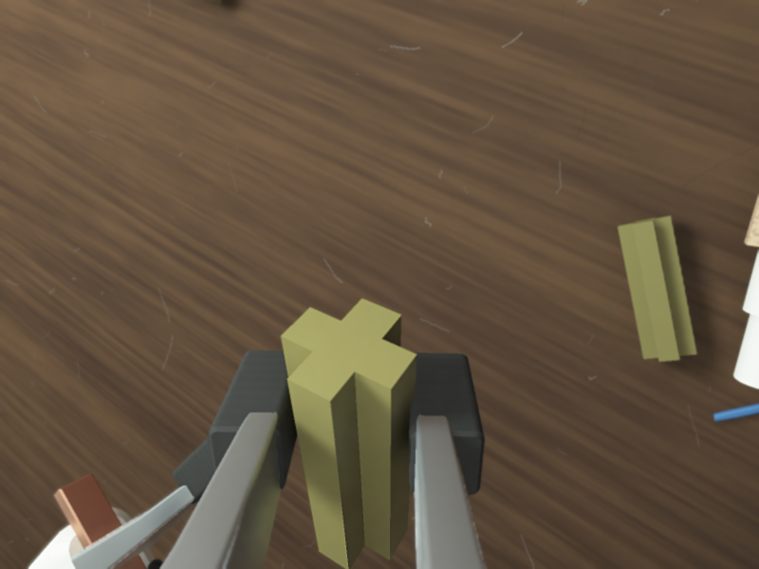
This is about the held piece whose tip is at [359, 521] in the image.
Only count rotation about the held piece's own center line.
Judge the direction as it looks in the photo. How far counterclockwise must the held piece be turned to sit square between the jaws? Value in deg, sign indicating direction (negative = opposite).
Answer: 29.8
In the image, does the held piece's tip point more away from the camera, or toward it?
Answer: Away
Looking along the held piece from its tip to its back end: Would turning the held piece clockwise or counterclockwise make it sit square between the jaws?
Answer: Clockwise
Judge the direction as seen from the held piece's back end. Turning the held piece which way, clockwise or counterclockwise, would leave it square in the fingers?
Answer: Counterclockwise
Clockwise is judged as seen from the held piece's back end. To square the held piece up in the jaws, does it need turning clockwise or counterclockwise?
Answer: Counterclockwise
